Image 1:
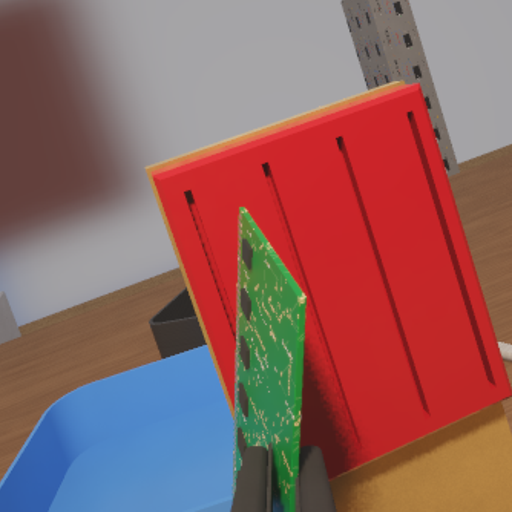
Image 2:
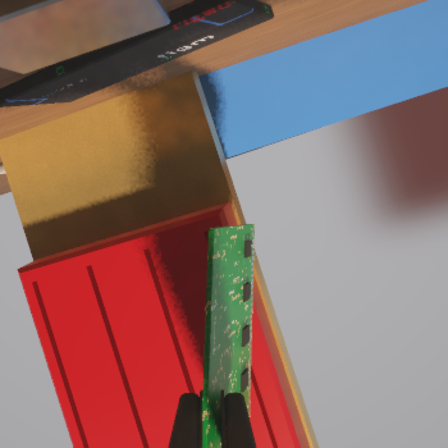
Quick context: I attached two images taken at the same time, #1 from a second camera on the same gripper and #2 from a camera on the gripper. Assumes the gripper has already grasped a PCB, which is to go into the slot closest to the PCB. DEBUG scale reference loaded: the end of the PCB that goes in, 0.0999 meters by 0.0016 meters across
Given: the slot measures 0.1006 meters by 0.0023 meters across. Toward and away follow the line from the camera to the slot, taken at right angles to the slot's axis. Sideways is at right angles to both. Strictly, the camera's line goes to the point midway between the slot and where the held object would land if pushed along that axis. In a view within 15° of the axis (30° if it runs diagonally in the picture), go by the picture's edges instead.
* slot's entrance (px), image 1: (238, 340)
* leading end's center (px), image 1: (237, 370)
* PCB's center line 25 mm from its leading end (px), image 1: (257, 423)
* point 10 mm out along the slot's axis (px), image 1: (244, 351)
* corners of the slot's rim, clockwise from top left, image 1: (185, 197), (192, 195), (289, 476), (282, 479)
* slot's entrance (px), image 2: (247, 358)
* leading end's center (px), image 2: (248, 368)
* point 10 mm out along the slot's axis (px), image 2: (243, 370)
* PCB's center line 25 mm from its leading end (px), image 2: (233, 390)
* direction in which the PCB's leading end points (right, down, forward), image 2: [0.26, 0.13, 0.96]
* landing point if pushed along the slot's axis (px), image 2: (254, 349)
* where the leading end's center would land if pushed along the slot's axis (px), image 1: (230, 352)

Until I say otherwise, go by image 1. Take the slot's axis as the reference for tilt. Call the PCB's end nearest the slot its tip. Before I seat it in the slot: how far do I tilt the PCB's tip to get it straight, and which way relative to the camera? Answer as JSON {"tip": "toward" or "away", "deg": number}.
{"tip": "away", "deg": 10.4}

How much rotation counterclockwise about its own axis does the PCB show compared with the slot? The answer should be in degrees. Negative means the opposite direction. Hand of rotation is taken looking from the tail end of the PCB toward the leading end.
-18.0

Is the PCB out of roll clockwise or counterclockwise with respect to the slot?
clockwise

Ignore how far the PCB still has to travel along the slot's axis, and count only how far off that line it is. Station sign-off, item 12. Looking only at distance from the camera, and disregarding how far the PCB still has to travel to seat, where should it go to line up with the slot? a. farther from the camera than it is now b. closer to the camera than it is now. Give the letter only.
b

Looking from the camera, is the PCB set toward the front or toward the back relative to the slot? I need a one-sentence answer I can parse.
It is set toward the back.

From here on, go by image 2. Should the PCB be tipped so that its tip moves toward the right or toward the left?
Its tip should move toward the left.
